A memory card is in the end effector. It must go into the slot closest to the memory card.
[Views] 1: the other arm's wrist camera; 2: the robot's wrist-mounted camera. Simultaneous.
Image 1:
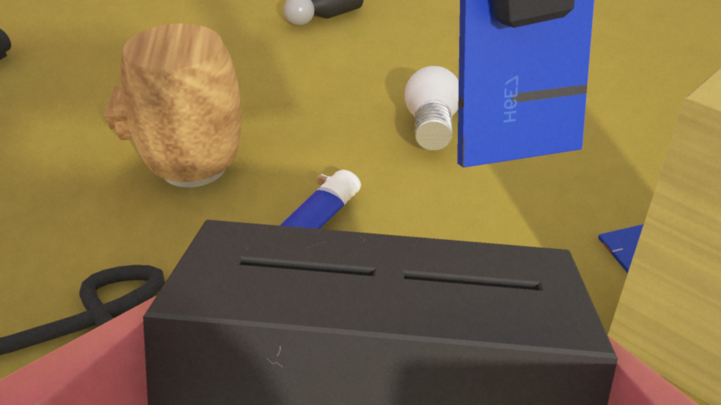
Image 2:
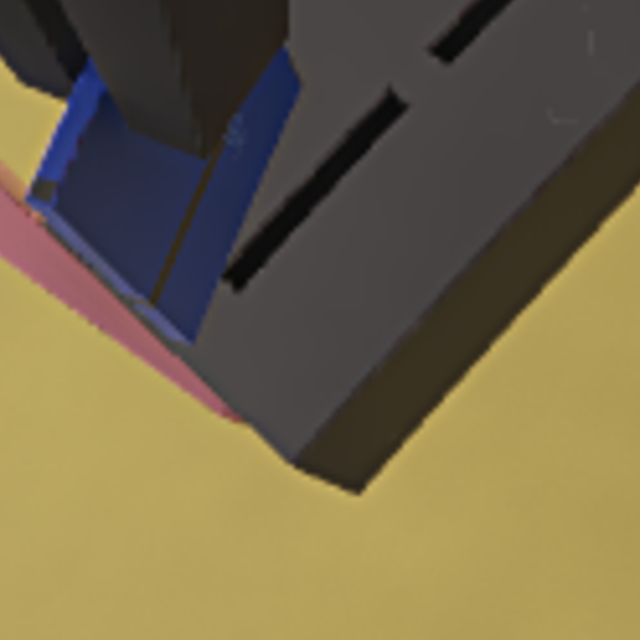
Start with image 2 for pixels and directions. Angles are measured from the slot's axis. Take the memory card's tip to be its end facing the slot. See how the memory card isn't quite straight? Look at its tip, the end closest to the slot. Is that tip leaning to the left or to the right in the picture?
Left
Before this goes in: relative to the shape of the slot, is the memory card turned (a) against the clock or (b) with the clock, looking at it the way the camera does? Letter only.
a
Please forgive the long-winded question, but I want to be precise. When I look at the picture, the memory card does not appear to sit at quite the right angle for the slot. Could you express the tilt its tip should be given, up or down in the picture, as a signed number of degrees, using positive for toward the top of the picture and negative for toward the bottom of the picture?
+4°
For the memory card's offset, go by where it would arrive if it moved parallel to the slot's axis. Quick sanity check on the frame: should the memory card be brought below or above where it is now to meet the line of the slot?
Above
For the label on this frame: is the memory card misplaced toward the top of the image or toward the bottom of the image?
Bottom
